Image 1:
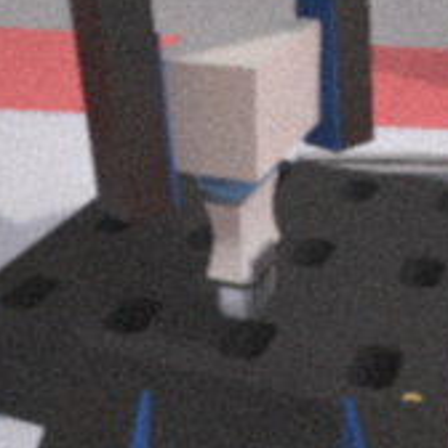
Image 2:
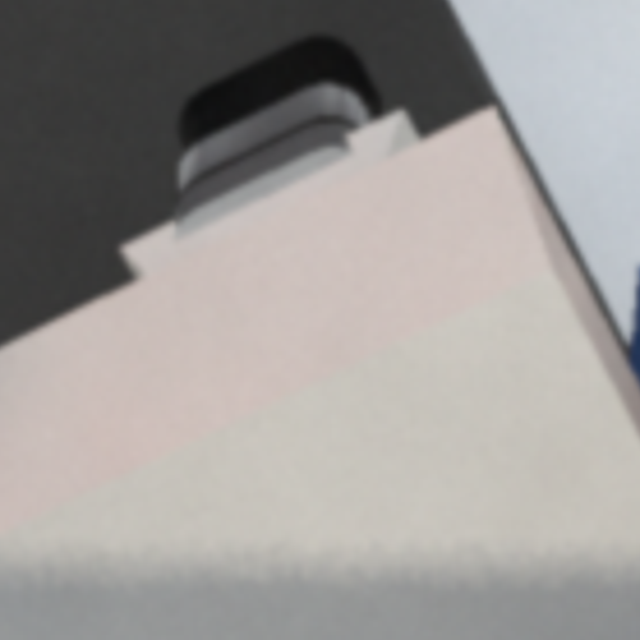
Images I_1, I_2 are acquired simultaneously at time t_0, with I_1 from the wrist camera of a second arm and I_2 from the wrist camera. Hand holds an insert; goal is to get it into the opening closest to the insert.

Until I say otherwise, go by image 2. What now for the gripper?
It's lined up and straight, so slide it straight in.

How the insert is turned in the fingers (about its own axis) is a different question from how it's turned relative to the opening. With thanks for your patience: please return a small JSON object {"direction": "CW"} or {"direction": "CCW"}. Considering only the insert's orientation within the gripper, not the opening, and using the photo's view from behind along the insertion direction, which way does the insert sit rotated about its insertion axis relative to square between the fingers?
{"direction": "CCW"}
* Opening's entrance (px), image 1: (248, 338)
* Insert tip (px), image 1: (246, 301)
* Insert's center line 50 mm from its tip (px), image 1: (240, 110)
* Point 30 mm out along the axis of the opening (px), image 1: (245, 232)
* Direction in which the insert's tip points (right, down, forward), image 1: [0.03, 0.91, 0.41]
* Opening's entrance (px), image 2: (280, 119)
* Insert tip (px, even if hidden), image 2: (283, 166)
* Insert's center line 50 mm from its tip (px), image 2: (294, 467)
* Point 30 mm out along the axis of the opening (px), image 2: (284, 252)
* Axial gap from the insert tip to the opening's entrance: 10.8 mm
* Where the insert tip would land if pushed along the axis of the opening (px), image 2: (281, 123)
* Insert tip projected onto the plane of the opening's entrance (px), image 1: (246, 338)
